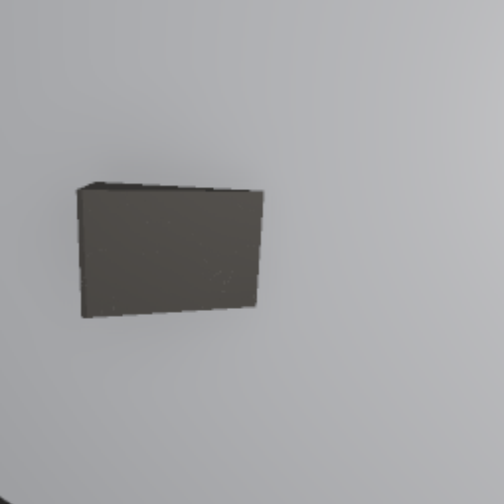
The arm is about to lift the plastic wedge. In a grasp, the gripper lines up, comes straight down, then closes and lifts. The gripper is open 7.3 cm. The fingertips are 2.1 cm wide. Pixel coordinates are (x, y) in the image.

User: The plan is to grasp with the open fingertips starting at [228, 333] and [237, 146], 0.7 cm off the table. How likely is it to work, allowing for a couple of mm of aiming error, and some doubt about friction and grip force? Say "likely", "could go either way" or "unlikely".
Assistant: likely
